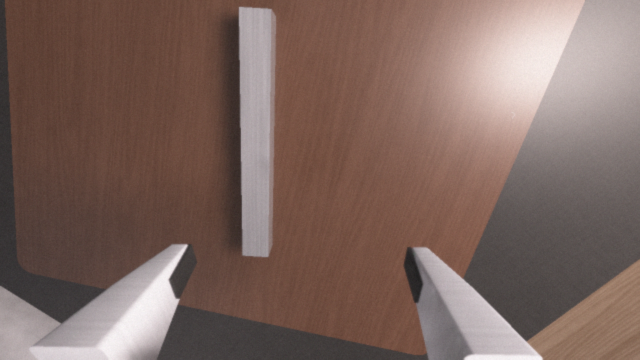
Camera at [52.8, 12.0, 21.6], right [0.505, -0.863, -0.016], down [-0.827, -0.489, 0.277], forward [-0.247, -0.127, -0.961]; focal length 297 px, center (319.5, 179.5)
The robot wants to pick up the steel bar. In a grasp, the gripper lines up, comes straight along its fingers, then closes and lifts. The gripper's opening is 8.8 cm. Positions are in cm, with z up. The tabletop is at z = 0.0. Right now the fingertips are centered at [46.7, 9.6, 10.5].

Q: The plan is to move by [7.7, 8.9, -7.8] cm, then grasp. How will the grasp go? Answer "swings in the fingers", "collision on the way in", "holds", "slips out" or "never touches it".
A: never touches it
